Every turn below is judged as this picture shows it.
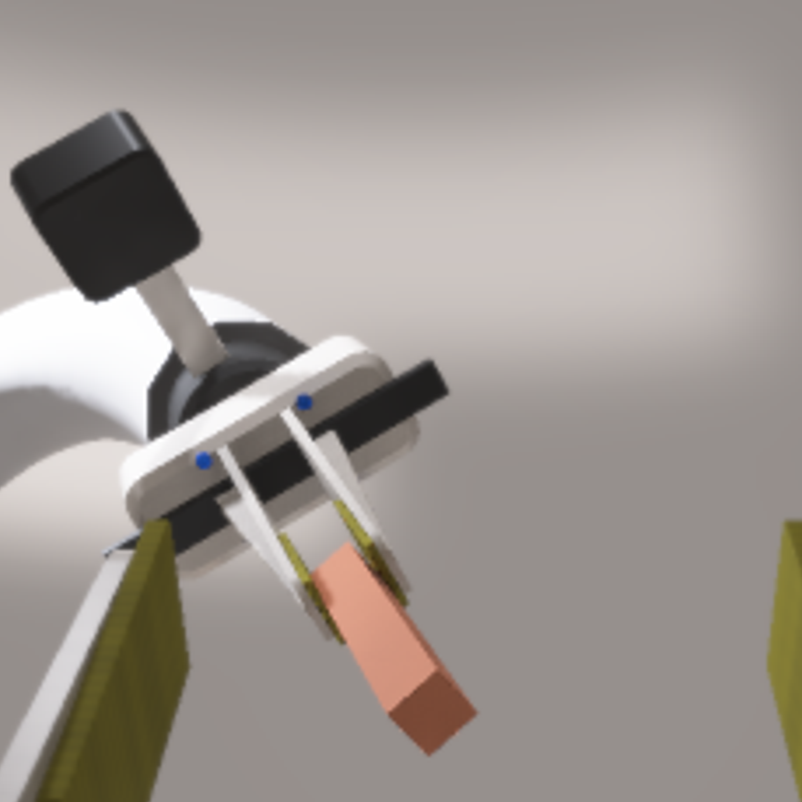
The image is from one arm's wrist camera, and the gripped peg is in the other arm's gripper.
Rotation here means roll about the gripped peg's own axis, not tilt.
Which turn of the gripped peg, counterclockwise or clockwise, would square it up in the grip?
Clockwise
